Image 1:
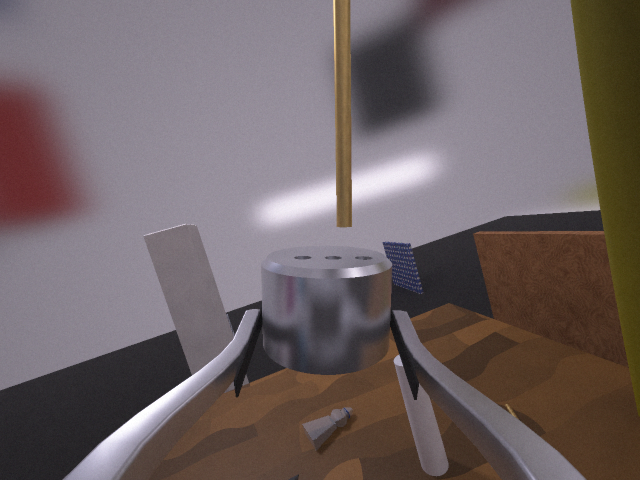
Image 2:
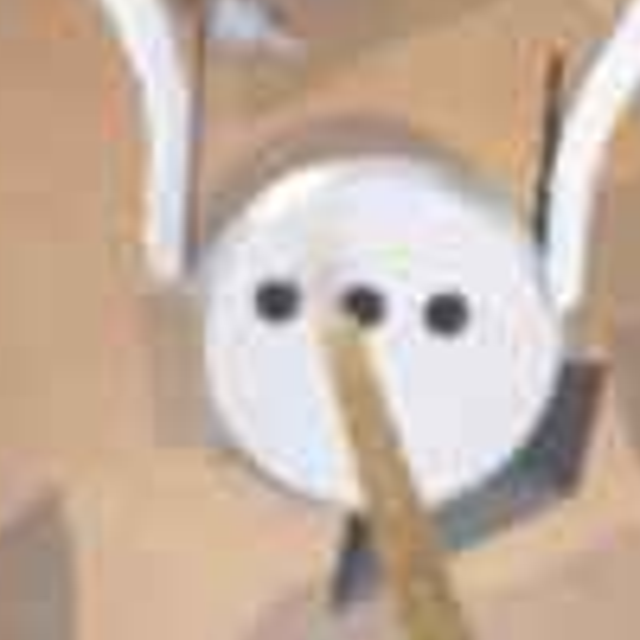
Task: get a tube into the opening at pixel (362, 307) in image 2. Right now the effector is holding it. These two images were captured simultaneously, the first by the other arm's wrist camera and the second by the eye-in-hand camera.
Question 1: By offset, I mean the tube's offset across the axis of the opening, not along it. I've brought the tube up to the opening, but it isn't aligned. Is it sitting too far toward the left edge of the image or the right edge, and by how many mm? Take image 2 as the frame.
The left edge, 3.6 mm
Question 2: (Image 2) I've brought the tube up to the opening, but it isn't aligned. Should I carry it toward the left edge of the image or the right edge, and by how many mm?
The right edge, 3.6 mm
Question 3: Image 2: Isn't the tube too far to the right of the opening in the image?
No
